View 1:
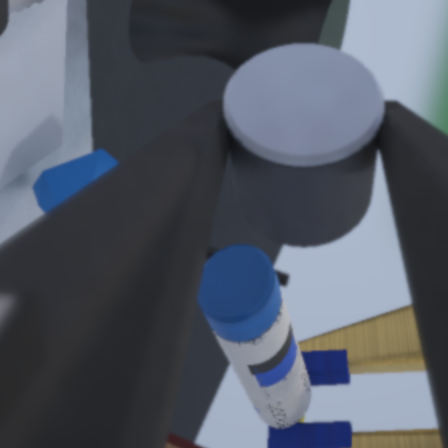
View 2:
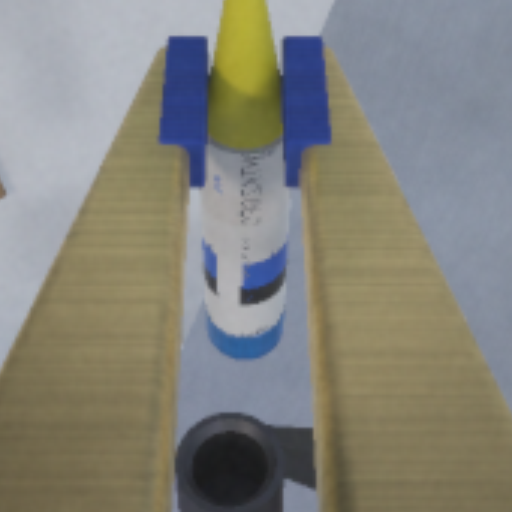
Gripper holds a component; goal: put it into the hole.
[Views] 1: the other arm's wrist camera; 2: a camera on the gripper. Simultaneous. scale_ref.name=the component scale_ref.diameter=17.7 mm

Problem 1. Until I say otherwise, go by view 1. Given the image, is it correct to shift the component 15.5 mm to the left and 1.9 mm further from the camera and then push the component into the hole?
Not yet. That move goes the wrong way. Swing the component's rear end 6.9° to the left, pivoting on its leading end. Shift the component 15.5 mm to the right and 1.9 mm further from the camera. Then slide it straight in.
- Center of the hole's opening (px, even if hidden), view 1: [303, 183]
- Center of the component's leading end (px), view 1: [234, 279]
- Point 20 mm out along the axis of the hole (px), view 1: [303, 239]
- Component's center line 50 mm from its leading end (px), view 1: [271, 367]
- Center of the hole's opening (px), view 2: [229, 461]
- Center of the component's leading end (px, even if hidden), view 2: [245, 327]
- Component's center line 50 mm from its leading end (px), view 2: [245, 189]
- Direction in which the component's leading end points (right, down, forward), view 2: [0.00, 0.72, 0.69]
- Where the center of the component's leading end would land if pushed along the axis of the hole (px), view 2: [245, 404]
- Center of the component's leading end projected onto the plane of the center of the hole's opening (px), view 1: [221, 200]
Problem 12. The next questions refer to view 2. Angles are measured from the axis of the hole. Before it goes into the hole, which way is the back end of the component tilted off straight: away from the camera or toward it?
The back end is tilted 7.0° toward the camera.
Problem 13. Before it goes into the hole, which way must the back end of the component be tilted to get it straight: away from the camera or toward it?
The back end must be tilted 7.0° away from the camera.
